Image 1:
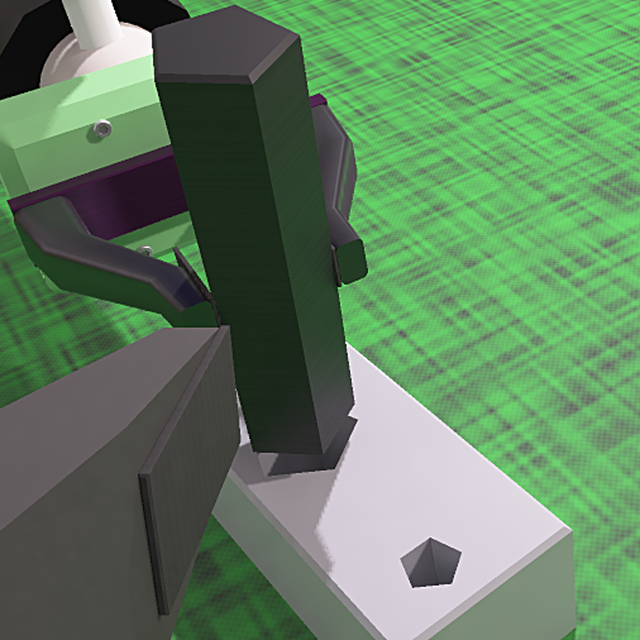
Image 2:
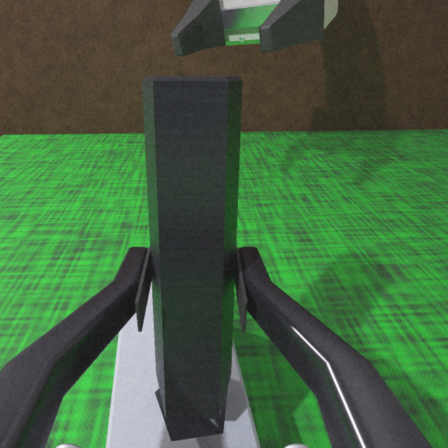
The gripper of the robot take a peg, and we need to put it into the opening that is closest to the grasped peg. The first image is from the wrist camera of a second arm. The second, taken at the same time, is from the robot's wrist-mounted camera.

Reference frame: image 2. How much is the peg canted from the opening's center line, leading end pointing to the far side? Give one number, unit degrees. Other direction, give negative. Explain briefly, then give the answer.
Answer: If it were straight, the peg would be seen about 32° from end-on
It's seen about 39° from end-on
Its tail end leans 39 - 32 = 7° to the far side, so its leading end points to the near side
Answer: -7
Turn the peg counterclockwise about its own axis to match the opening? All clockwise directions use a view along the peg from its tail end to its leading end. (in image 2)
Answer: Yes
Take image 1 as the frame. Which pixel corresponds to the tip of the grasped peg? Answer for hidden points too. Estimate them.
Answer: (297, 418)
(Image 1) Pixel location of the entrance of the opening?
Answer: (302, 437)
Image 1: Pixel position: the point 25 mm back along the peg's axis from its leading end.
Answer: (285, 359)
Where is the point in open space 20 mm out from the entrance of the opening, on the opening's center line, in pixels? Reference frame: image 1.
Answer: (289, 387)
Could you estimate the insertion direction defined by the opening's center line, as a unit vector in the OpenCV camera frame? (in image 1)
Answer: [0.07, 0.78, 0.62]
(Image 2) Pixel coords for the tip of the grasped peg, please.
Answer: (193, 387)
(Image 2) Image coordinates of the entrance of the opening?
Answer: (193, 399)
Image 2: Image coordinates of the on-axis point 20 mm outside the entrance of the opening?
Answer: (193, 367)
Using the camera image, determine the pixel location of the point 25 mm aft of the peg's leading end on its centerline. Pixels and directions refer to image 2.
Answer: (193, 337)
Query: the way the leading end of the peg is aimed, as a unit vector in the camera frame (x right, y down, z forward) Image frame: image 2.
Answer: [0.00, 0.96, 0.29]
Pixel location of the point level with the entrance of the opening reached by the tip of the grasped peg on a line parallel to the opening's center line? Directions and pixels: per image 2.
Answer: (193, 399)
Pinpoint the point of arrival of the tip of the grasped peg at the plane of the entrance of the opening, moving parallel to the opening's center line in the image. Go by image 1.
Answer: (302, 438)
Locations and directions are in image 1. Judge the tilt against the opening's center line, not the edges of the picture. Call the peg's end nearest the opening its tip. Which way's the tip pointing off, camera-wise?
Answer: Away from the camera.
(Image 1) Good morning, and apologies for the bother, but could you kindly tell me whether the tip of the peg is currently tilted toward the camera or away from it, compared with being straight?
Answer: Away
